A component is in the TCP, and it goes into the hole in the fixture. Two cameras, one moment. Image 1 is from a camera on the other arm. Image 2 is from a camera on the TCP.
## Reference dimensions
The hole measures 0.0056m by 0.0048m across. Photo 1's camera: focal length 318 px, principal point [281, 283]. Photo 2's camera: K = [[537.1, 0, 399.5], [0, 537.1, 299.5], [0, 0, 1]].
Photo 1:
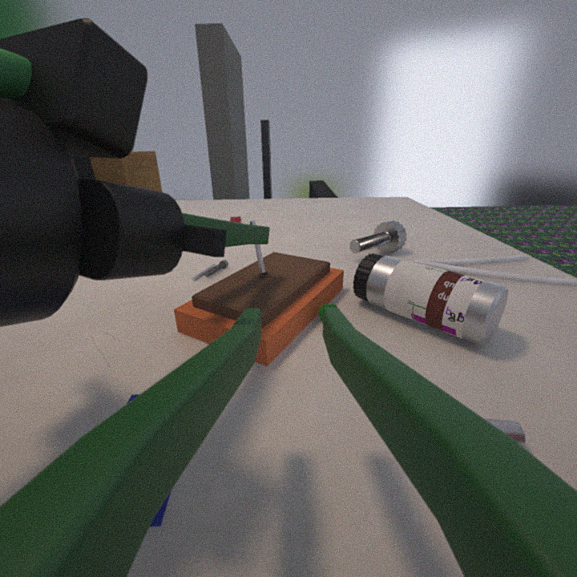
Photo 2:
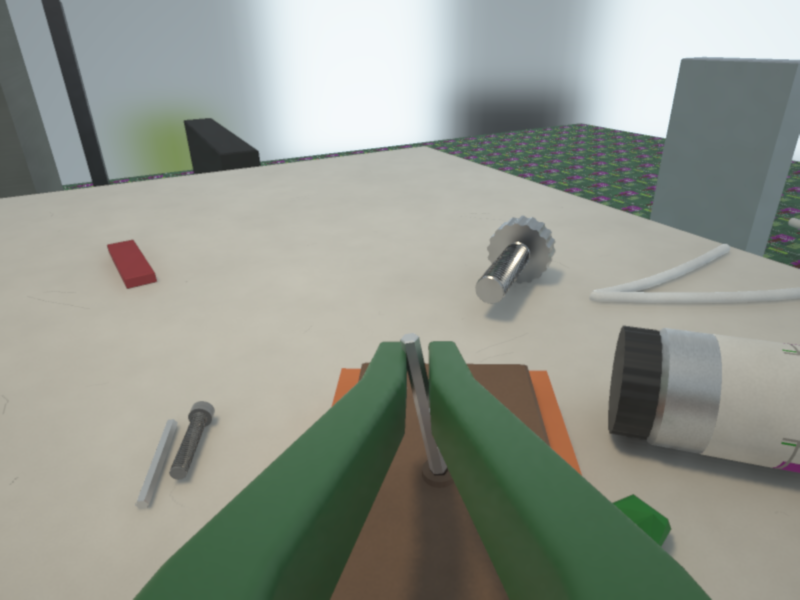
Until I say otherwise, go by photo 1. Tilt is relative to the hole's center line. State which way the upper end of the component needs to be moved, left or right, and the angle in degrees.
Right, 8.6 degrees
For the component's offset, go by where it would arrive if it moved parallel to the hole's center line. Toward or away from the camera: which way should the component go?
Away from the camera
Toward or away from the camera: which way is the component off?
Toward the camera
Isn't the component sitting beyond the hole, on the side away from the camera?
No
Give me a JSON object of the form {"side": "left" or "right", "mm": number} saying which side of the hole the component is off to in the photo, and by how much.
{"side": "left", "mm": 1.4}
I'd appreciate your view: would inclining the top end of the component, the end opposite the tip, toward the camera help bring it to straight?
Yes
